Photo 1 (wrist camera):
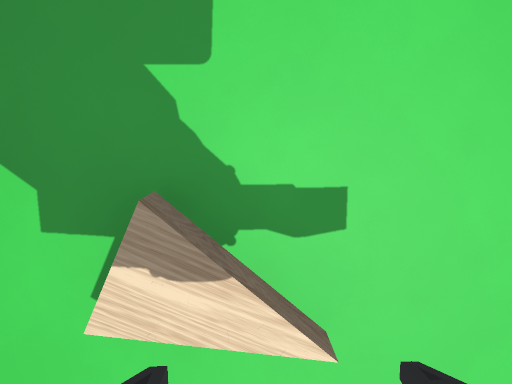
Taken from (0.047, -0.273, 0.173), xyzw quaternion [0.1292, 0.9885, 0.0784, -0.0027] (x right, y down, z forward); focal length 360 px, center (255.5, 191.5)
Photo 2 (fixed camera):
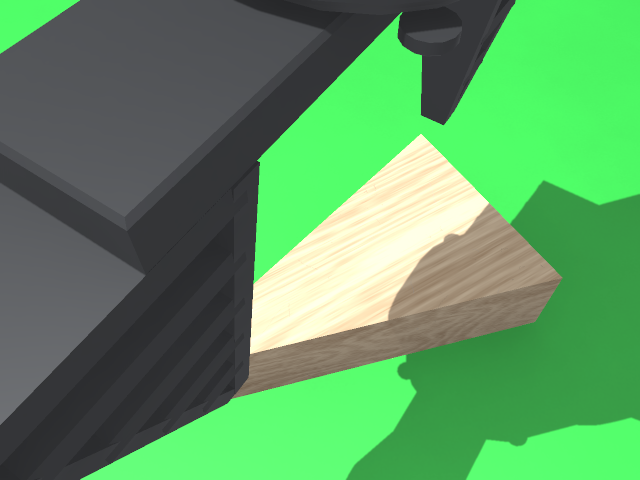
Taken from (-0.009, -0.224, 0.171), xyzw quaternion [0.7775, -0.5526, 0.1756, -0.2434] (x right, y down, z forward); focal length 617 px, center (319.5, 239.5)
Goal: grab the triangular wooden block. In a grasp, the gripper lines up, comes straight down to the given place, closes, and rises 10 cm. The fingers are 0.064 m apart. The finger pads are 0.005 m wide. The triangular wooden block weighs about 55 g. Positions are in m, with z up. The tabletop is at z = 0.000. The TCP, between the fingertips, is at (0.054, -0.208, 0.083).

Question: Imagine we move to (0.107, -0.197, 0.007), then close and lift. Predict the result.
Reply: A finger hits the triangular wooden block on the way in.

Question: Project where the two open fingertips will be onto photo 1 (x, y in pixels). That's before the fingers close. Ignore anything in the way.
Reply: (102, 320) and (233, 318)

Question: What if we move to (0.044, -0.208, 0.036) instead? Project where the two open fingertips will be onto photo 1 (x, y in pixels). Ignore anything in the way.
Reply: (217, 291) and (375, 289)

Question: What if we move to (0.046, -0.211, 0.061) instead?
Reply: (200, 316) and (392, 312)
